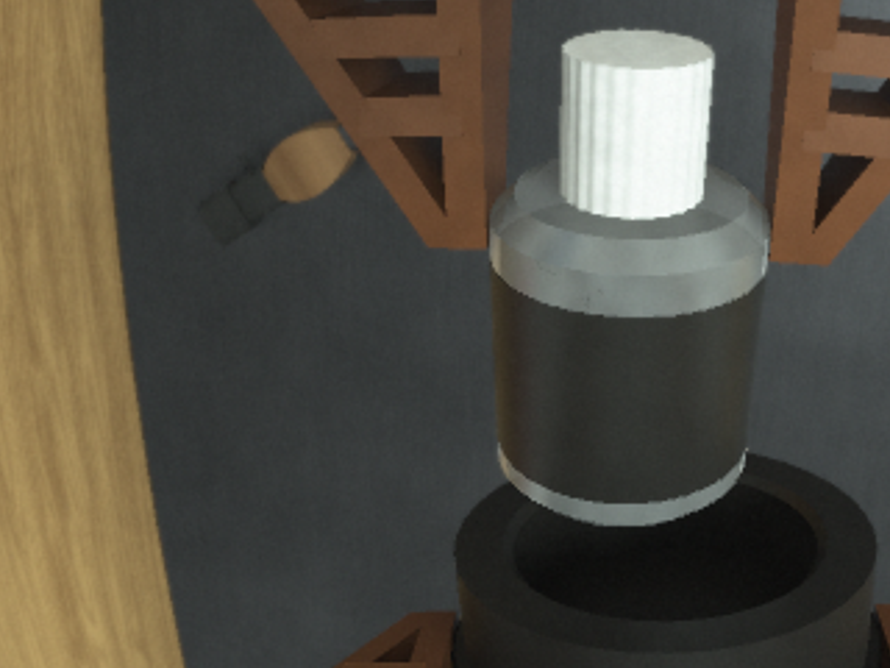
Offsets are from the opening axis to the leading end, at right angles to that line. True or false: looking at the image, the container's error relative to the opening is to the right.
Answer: False

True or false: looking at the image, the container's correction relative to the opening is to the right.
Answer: True

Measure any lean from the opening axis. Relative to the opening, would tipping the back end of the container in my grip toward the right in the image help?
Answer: No

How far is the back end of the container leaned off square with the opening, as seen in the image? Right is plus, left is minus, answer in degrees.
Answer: 3°

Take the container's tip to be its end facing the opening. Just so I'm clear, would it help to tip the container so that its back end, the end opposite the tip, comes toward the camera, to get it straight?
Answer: No

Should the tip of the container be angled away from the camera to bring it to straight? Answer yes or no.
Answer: no

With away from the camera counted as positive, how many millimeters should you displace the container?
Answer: -4 mm

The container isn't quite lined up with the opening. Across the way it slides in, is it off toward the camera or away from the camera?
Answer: away

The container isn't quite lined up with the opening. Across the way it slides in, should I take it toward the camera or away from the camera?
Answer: toward
